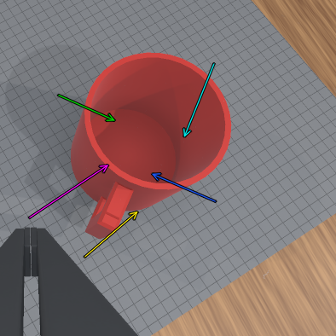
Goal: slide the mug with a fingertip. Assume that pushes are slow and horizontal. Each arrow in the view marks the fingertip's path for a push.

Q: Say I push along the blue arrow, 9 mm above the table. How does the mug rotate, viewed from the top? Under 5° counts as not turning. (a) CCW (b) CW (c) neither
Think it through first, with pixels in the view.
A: The push goes from (215, 201) to (152, 174).
In the view, it goes mostly left.
The center of mass is at (132, 150). Projected to the push's height, it's at (123, 160).
The push's line passes through the center of mass.
Pushing left, through the center of mass, slides it with almost no turn.
Answer: c
